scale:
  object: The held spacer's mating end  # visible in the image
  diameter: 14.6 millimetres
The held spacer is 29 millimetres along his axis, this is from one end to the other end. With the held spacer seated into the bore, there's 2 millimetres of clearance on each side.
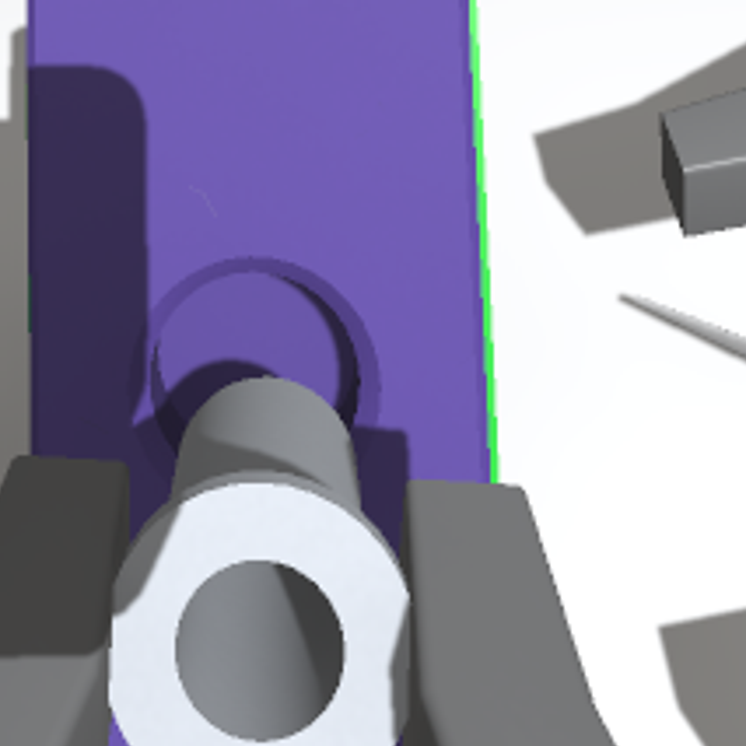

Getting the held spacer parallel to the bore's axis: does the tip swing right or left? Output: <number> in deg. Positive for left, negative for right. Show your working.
Tip at (266, 470)
20 mm back along its center line: (262, 584)
If it were straight, that would be at (262, 583)
The difference has a component of 0.5 px left
At about 14.68 px/mm, that's 0.5 / 14.68 = 0.0 mm
Its tail end leans asin(0.0 / 20) = 0° that way
Answer: 0

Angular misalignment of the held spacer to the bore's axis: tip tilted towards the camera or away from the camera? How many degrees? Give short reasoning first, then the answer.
If it were straight, the held spacer would be seen about 20° from end-on
It's seen about 20° from end-on
Its tail end leans 20 - 20 = 0°
Answer: 0°

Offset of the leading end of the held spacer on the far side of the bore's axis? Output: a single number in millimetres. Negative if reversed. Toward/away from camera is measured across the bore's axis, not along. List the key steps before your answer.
Tip at (266, 470), bore at (254, 387)
Gap along the axis ≈ 7.9 mm
Pushed straight in, it lands at (268, 436)
Its miss has a component of 47.2 px away from the camera
Scale that way ≈ 12.06 px/mm
Offset = 47.2 / 12.06 = 3.9 mm
Answer: 3.9

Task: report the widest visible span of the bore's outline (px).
224

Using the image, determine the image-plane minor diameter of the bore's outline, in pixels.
211
